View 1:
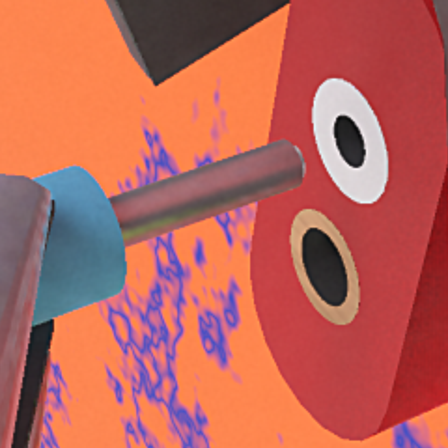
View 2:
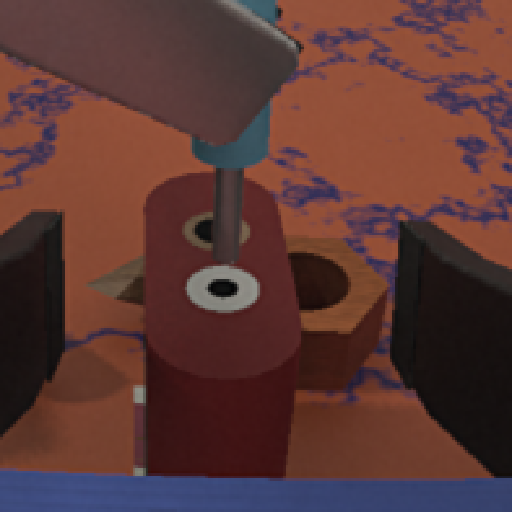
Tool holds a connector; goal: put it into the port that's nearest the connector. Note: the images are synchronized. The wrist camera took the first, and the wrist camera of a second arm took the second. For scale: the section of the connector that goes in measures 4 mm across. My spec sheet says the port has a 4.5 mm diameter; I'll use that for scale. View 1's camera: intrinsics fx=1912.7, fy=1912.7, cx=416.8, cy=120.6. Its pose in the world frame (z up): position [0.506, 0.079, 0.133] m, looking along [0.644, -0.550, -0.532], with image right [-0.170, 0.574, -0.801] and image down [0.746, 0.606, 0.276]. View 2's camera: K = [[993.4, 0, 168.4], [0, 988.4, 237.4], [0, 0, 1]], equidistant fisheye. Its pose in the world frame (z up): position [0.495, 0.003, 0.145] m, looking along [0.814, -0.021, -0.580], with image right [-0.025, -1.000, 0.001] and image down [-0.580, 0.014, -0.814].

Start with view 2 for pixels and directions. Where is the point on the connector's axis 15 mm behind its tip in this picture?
[229, 168]
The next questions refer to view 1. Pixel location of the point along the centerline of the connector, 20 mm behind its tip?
[68, 239]
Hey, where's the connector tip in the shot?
[295, 161]
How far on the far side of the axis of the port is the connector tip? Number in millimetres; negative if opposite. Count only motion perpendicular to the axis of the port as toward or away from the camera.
0.5
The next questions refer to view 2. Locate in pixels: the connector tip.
[225, 259]
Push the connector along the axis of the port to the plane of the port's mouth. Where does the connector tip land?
[224, 286]
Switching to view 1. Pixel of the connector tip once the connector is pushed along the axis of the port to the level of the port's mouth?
[347, 143]
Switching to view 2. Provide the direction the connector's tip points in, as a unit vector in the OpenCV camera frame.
[0.00, 0.81, 0.58]
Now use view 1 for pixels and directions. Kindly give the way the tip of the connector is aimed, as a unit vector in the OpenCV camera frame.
[0.80, -0.28, 0.53]
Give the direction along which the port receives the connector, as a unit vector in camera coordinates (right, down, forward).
[0.80, -0.28, 0.53]
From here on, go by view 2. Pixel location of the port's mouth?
[222, 288]
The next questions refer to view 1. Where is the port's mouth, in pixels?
[349, 141]
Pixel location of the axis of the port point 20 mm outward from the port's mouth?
[130, 216]
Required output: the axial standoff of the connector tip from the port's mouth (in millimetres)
5.0 mm
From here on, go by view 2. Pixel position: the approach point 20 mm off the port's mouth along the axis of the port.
[227, 170]
